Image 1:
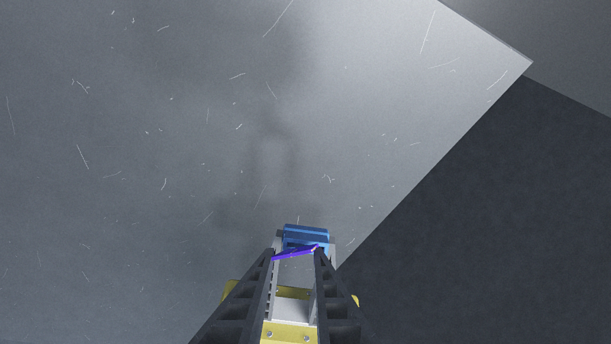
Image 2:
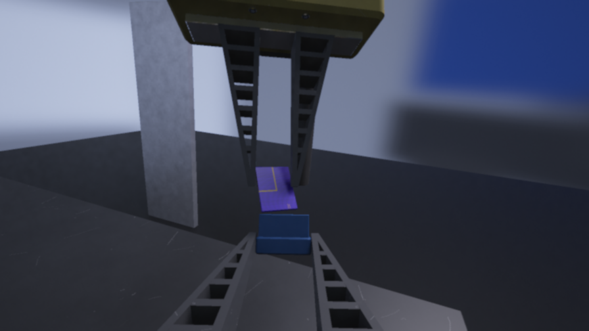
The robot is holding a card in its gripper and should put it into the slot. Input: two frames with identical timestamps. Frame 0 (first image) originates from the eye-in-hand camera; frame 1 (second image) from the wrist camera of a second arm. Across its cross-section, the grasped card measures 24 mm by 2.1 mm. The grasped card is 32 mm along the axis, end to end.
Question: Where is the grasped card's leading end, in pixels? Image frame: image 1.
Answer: x=301, y=248
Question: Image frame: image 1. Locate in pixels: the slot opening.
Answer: x=305, y=247
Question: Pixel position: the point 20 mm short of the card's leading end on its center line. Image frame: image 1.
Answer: x=295, y=252
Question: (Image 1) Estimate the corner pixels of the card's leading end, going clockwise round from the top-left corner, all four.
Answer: x=284, y=250, x=318, y=243, x=319, y=246, x=284, y=253
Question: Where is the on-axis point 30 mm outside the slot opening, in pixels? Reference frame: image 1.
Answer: x=306, y=270
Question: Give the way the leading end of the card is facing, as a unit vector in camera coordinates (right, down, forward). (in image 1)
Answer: [0.17, 0.16, 0.97]
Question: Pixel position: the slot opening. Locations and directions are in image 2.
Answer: x=284, y=214
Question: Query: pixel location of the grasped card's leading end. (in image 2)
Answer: x=279, y=210
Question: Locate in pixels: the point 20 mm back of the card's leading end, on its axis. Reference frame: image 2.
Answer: x=274, y=182
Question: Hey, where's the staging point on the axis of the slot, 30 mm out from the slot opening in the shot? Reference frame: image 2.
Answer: x=285, y=168
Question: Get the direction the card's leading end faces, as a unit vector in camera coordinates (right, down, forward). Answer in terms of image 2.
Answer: [0.20, 0.86, -0.47]
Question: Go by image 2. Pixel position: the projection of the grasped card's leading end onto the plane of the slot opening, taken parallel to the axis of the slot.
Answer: x=279, y=214
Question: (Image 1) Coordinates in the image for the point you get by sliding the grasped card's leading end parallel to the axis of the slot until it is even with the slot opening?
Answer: x=301, y=246
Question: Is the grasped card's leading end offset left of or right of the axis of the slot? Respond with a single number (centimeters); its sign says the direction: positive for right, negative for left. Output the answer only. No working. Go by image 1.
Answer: -0.3
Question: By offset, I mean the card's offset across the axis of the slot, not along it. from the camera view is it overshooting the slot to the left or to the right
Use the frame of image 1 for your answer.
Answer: to the left
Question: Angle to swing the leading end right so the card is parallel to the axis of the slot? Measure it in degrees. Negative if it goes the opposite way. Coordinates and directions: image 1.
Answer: -10.1
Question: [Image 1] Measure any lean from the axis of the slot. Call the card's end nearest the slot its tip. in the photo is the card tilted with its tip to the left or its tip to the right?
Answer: right
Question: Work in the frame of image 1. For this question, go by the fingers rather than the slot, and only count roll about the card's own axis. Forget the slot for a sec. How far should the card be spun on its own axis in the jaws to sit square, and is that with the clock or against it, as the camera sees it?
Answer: 11.5 degrees with the clock
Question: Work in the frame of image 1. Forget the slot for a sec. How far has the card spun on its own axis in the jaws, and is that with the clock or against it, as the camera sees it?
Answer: 11.5 degrees against the clock
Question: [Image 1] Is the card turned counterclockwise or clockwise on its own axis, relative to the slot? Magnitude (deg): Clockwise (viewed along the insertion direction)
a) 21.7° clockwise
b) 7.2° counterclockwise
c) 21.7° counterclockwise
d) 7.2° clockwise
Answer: c
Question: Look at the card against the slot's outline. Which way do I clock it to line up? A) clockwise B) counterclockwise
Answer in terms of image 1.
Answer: A
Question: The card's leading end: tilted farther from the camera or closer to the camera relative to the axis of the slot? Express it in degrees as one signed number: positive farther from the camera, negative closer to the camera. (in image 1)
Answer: 19.1
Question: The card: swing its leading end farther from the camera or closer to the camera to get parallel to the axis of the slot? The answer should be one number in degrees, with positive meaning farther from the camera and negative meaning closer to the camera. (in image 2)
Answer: 18.1
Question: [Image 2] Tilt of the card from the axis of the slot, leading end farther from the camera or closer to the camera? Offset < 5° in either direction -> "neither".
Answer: closer
